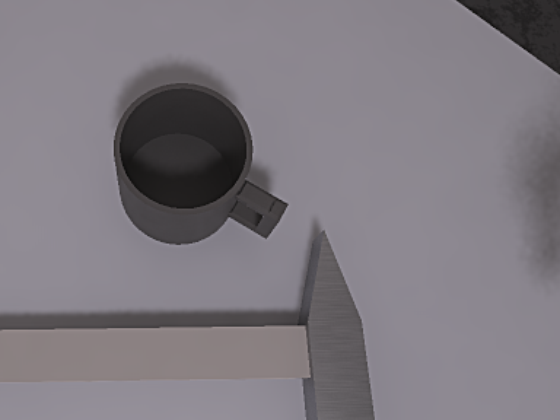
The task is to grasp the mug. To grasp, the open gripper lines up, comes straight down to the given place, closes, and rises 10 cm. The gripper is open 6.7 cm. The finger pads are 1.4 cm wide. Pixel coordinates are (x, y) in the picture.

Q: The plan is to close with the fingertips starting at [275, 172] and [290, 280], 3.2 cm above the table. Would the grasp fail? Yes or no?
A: Yes
